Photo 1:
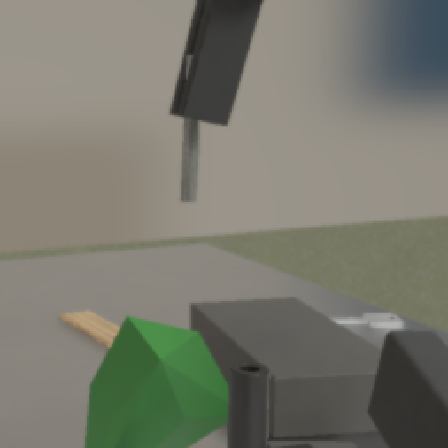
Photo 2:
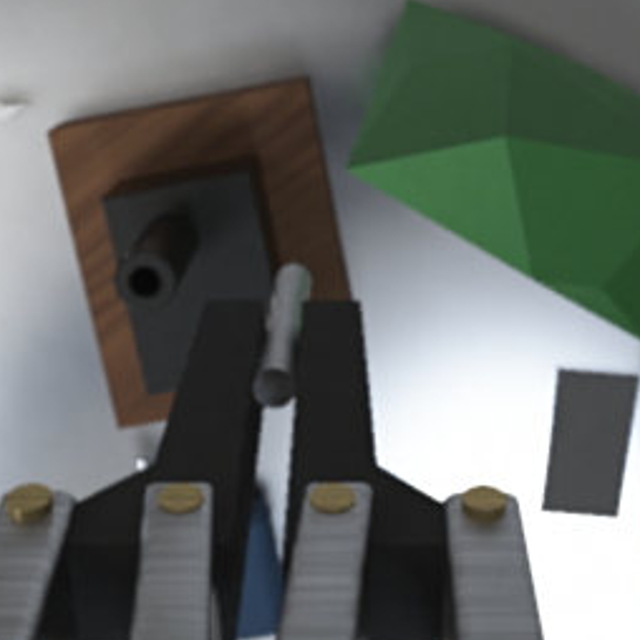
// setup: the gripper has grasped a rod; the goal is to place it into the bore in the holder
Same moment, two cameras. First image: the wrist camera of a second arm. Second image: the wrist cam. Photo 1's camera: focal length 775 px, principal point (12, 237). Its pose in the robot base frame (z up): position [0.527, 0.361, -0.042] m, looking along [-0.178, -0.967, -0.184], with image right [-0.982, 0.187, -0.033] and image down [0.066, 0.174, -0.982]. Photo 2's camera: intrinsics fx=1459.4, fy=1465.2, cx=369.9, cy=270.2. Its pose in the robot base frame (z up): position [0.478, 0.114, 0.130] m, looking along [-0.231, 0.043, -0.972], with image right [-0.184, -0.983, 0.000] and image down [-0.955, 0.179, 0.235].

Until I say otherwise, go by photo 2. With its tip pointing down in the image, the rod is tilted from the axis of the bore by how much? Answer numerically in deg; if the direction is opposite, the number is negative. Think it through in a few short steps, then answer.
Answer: Tip at (293, 281)
30 mm back along its center line: (281, 347)
If it were straight, that would be at (281, 338)
The difference has a component of 9.1 px down in the image
At about 7.61 px/mm, that's 9.1 / 7.61 = 1.2 mm
Its tail end leans asin(1.2 / 30) = 2° that way, so its tip points up in the image
Answer: -2
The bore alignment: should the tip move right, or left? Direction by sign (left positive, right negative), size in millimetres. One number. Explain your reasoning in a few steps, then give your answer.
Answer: Tip at (293, 281), bore at (144, 282)
Gap along the axis ≈ 44.8 mm
Pushed straight in, it lands at (306, 219)
Its miss has a component of 163.3 px right
Scale that way ≈ 5.64 px/mm
Offset = 163.3 / 5.64 = 29.0 mm
Answer: 29.0
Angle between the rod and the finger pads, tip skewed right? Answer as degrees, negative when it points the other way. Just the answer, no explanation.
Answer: 0
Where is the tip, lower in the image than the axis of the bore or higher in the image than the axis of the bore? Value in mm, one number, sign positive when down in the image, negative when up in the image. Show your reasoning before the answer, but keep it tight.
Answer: Tip at (293, 281), bore at (144, 282)
Gap along the axis ≈ 44.8 mm
Pushed straight in, it lands at (306, 219)
Its miss has a component of 63.0 px up in the image
Scale that way ≈ 5.52 px/mm
Offset = 63.0 / 5.52 = 11.4 mm
Answer: -11.4
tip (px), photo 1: (188, 201)
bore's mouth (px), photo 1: (249, 367)
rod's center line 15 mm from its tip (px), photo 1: (190, 153)
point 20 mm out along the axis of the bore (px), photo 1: (250, 300)
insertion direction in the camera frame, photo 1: [0.03, 0.98, 0.18]
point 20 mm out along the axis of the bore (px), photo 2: (126, 312)
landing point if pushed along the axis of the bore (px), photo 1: (187, 337)
